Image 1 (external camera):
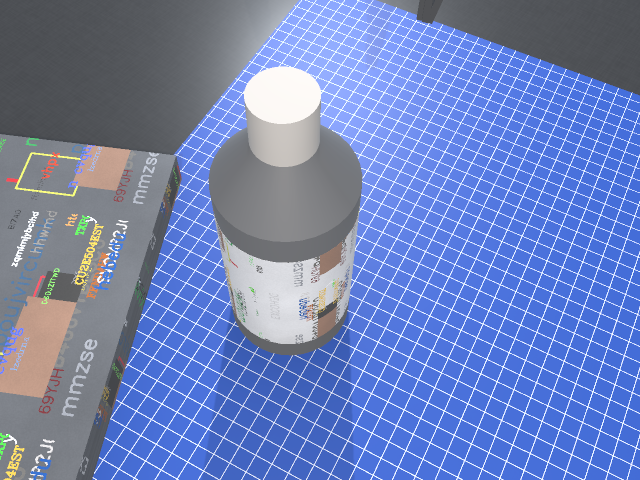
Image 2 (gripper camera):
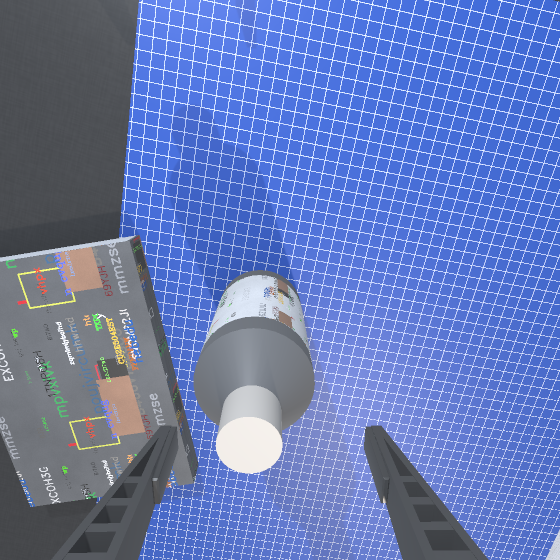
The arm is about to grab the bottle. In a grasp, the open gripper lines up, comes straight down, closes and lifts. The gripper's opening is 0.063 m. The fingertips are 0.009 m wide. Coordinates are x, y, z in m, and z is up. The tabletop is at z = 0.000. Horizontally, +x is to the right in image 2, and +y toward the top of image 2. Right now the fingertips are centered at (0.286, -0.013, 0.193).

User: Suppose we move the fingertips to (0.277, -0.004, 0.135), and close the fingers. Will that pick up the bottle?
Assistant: No

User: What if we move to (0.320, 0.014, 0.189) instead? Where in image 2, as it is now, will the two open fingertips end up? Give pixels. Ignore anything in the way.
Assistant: (281, 357) and (470, 358)

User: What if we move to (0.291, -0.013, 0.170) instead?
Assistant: (204, 398) and (365, 398)

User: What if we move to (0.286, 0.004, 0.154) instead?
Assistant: (195, 341) and (346, 342)

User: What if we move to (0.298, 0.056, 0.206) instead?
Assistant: (196, 243) and (434, 245)

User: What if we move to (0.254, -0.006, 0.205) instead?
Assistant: (64, 443) and (271, 443)

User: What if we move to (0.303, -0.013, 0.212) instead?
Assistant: (224, 477) and (437, 477)

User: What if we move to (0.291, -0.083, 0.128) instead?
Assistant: (223, 471) and (341, 470)
